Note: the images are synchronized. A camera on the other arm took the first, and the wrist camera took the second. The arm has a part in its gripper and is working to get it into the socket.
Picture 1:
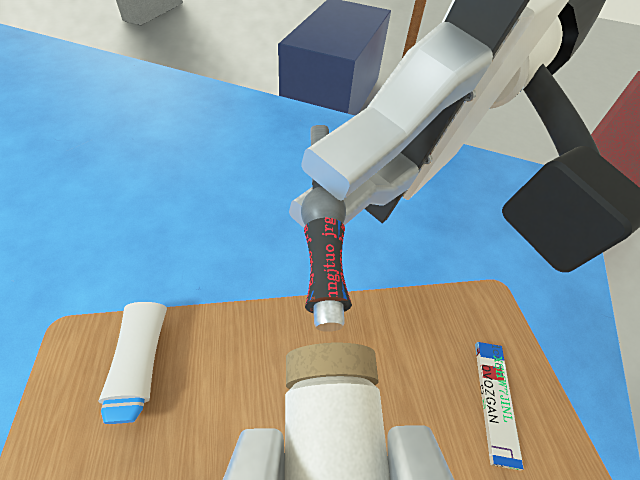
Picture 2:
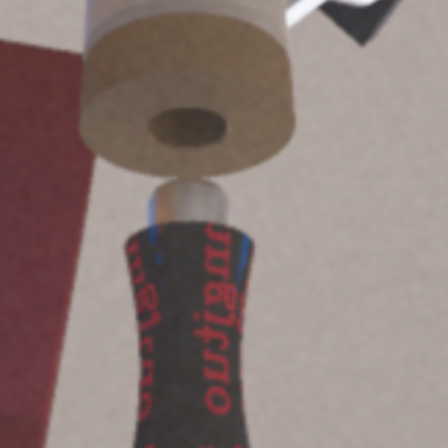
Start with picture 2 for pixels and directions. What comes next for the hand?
It's lined up and straight, so push it straight in.
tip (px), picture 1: [329, 327]
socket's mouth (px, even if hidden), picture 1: [330, 356]
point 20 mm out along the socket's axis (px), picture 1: [326, 281]
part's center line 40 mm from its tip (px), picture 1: [323, 203]
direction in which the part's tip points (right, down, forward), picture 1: [0.04, 0.84, -0.54]
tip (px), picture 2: [188, 194]
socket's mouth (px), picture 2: [187, 129]
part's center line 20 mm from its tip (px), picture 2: [190, 403]
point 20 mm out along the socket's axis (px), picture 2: [189, 322]
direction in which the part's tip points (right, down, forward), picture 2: [0.01, -0.85, 0.52]
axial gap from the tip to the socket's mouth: 7.2 mm
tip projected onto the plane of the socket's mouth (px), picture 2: [187, 129]
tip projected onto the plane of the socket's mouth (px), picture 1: [331, 355]
